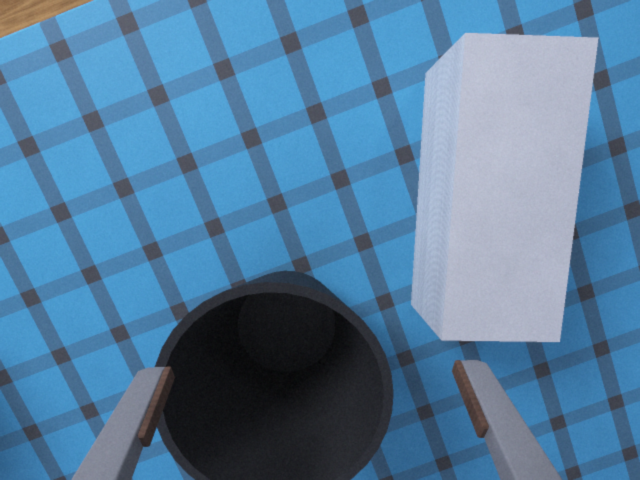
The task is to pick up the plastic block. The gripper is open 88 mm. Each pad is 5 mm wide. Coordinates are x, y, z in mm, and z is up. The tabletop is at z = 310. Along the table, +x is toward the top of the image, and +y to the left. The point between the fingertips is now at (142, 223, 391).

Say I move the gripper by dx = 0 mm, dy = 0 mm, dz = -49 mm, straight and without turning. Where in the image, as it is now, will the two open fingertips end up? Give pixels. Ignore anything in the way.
(215, 315) and (410, 311)

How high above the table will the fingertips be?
32 mm

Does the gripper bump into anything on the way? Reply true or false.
true

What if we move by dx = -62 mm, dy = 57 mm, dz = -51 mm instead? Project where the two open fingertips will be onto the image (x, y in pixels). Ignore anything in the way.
(100, 441) and (286, 436)
